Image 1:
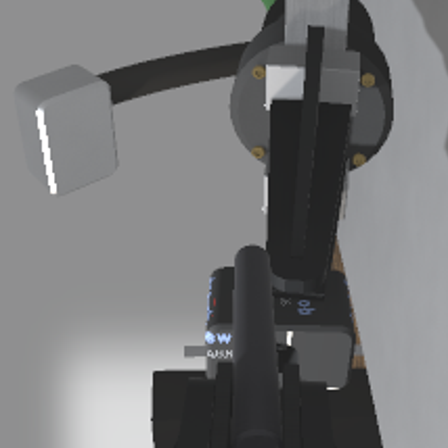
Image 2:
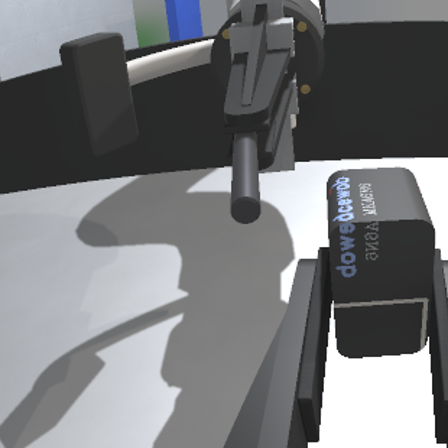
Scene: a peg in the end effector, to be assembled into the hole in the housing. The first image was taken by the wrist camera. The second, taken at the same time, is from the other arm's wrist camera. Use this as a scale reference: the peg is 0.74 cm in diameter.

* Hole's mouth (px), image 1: (279, 358)
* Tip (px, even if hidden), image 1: (252, 259)
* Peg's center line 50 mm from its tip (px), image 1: (256, 403)
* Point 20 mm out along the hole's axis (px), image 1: (281, 419)
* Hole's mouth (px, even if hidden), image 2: (368, 231)
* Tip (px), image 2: (245, 211)
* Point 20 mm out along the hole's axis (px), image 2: (362, 193)
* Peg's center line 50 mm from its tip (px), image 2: (245, 140)
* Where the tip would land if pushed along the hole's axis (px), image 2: (244, 215)
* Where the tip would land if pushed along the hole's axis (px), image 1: (252, 255)
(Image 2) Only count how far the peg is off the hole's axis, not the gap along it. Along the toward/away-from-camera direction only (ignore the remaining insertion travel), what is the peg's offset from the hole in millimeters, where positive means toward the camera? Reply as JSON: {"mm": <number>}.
{"mm": 4}
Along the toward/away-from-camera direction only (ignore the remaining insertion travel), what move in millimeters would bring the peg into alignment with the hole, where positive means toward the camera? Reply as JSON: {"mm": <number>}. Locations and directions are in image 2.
{"mm": -4}
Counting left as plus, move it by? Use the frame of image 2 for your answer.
-29 mm
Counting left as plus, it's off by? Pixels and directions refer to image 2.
29 mm
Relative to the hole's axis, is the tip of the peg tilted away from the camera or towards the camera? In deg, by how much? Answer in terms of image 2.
Towards, 1 degree
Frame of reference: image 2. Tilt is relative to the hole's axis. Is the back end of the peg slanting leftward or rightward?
It slants leftward.
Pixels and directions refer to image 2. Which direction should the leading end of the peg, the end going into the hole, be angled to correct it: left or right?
left
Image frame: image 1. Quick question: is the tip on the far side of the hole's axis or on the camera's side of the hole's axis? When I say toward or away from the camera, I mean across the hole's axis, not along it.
Camera's side
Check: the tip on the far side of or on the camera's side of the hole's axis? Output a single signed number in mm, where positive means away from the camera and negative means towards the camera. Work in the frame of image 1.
-29
